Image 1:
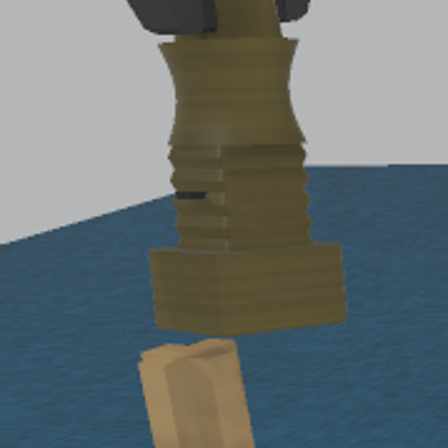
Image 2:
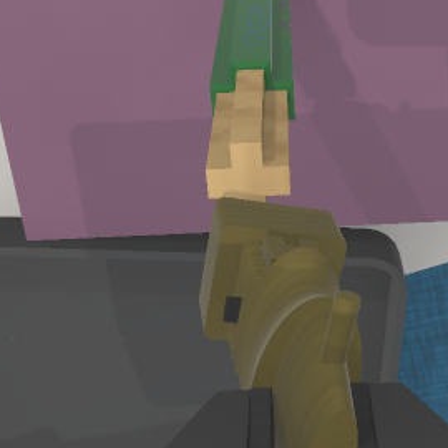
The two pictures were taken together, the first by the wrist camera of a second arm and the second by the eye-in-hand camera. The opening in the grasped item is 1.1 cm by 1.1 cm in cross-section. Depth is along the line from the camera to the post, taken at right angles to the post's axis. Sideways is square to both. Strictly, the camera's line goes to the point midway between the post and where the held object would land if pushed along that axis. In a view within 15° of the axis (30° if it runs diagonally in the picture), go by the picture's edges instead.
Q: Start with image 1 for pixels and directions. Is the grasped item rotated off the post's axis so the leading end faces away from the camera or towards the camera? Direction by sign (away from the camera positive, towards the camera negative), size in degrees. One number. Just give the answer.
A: -6.7
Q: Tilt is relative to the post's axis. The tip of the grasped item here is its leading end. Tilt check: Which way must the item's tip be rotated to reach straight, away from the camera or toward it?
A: The tip must be rotated 6.7° away from the camera.
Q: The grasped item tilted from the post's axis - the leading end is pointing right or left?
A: Left
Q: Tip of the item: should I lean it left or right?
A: Right.
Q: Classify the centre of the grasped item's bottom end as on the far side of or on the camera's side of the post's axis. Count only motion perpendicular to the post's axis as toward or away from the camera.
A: Camera's side
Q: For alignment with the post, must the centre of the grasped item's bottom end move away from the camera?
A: Yes
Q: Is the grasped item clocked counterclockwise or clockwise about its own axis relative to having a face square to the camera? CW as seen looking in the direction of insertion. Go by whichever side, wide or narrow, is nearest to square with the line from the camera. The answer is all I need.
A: Counterclockwise
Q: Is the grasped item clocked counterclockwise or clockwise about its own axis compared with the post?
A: Clockwise
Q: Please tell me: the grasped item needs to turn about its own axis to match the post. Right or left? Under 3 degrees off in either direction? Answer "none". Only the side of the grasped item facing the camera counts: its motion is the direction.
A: Right
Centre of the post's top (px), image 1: (187, 351)
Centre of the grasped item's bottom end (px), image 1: (252, 325)
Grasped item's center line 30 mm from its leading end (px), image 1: (228, 50)
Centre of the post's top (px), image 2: (248, 182)
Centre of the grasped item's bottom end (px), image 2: (265, 258)
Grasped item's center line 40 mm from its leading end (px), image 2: (321, 446)
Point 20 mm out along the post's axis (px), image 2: (244, 258)
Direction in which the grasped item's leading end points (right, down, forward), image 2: [-0.18, -0.52, 0.84]
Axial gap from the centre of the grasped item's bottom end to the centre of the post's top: 3 mm
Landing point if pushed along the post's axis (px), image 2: (265, 246)
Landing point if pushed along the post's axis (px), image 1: (257, 353)
